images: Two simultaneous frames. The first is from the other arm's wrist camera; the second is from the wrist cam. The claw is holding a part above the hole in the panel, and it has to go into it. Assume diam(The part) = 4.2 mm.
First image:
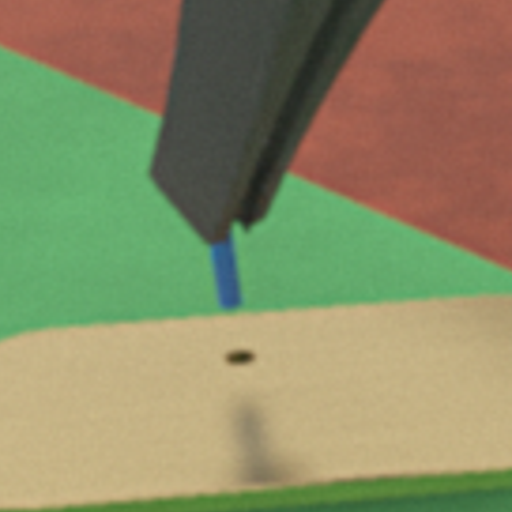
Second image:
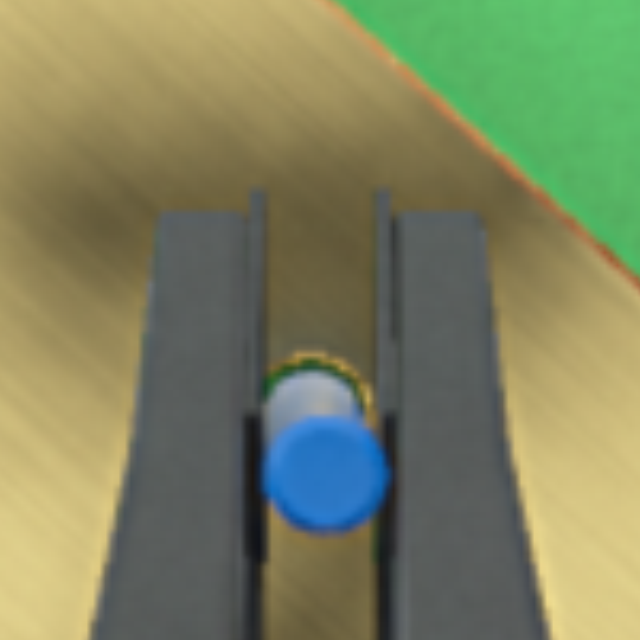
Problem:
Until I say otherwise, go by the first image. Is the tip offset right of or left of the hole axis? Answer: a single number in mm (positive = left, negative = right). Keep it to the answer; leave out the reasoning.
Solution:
0
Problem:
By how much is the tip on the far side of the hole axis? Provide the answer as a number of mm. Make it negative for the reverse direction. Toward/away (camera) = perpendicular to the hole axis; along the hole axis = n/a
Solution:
0
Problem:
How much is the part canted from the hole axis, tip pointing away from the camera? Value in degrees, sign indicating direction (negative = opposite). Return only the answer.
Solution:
0
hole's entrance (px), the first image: (240, 356)
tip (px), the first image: (230, 305)
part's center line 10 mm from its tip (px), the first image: (223, 251)
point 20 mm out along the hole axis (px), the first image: (224, 253)
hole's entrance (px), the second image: (310, 417)
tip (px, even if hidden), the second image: (312, 419)
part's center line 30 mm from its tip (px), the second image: (321, 459)
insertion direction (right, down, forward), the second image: [-0.01, -0.04, 1.00]
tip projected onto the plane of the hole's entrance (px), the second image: (311, 409)
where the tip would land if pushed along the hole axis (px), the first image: (238, 356)
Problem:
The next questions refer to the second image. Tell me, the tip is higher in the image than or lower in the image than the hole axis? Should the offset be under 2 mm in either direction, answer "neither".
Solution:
neither
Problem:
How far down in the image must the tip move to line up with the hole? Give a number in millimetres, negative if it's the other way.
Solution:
0
